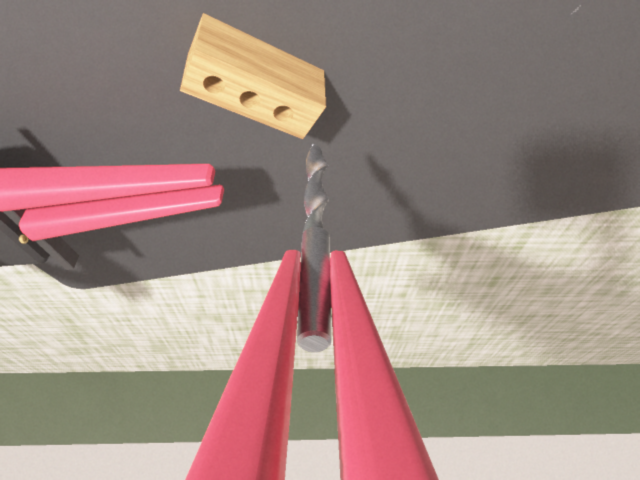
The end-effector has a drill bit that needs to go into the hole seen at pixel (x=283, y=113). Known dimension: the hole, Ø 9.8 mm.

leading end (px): [317, 153]
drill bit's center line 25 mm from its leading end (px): [316, 185]
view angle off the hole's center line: 40°
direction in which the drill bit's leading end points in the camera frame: [0.01, -0.66, 0.75]
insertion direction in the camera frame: [-0.02, -0.83, 0.56]
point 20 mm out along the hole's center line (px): [282, 143]
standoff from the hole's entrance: 31 mm
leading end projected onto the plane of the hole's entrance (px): [315, 105]
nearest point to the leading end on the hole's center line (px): [282, 160]
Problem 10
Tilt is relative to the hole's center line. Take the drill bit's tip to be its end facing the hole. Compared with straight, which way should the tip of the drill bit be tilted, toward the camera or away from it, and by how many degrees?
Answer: Toward the camera, 15°
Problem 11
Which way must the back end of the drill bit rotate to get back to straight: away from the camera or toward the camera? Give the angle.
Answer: Away from the camera, 15°
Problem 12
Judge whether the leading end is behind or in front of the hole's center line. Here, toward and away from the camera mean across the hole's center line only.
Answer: in front
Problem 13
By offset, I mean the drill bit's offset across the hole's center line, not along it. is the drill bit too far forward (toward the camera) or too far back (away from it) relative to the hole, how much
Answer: too far forward, 5 mm
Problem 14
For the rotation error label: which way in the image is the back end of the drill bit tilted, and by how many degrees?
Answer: Left, 2°
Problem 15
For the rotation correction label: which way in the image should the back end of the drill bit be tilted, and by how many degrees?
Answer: Right, 2°
